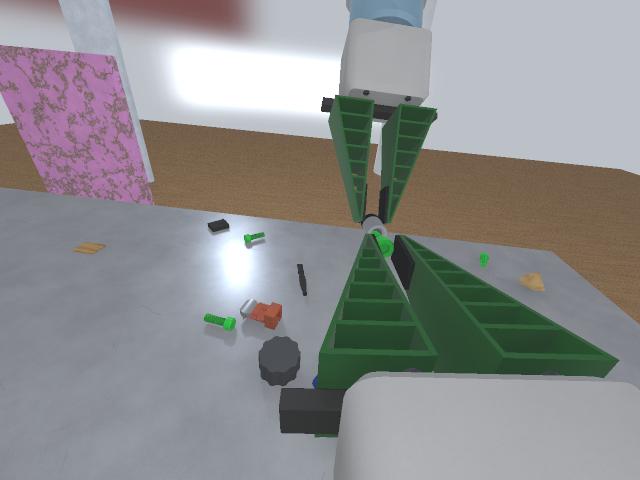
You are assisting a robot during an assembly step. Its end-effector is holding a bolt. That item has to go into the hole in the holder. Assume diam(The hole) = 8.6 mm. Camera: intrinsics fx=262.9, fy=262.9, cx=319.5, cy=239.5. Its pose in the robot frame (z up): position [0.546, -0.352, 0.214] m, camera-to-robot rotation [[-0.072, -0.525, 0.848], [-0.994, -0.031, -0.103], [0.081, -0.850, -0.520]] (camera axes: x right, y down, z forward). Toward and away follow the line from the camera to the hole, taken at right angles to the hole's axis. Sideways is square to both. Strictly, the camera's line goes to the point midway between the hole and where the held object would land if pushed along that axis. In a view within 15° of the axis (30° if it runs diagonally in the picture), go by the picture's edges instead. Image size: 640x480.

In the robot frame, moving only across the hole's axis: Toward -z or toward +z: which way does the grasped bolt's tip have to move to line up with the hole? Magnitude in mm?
8.3 mm -z
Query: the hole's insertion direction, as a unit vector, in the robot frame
[1.00, 0.00, -0.05]
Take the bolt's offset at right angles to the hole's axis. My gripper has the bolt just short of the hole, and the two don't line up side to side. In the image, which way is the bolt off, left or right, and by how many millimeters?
Left, 2.4 mm
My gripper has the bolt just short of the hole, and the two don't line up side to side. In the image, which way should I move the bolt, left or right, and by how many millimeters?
Right, 2.4 mm
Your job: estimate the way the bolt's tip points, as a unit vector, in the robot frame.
[0.96, -0.09, -0.27]
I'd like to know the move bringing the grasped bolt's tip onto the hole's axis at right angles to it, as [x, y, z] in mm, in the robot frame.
[-0.4, -8.7, -8.3]
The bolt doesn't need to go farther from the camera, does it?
Yes, it does.
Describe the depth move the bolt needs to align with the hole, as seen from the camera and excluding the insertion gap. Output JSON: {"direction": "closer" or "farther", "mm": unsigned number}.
{"direction": "farther", "mm": 11.8}
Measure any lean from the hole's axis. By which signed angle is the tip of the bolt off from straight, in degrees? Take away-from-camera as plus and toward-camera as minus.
+14°
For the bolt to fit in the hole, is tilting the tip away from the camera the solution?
No
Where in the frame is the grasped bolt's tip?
[374, 236]
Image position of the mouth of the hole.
[377, 234]
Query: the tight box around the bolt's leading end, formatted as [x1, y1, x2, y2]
[368, 230, 379, 241]
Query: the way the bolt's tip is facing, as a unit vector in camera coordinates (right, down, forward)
[0.00, -0.27, 0.96]
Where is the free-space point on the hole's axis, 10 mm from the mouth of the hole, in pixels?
[380, 240]
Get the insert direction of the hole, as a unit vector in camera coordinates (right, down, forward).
[-0.08, -0.49, 0.87]
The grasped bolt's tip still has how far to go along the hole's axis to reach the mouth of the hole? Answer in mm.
18.6 mm
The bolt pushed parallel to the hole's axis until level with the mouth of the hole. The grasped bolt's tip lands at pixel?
[368, 224]
